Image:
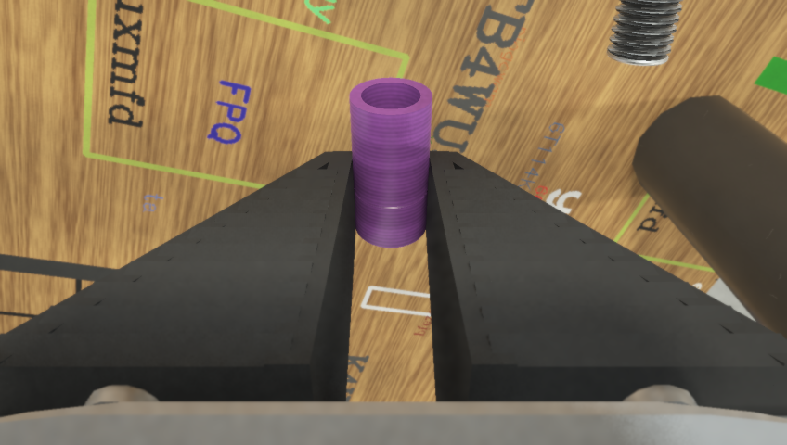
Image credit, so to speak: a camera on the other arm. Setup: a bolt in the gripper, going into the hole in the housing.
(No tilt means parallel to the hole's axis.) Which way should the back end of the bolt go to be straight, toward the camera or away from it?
Toward the camera, by 5.3°.
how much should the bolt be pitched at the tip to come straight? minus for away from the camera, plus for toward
-5.3°
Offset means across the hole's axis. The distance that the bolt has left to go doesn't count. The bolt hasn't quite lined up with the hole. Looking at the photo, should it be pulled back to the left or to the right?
It should be pulled back to the left.
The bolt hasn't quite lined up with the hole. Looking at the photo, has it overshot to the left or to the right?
It has overshot to the right.
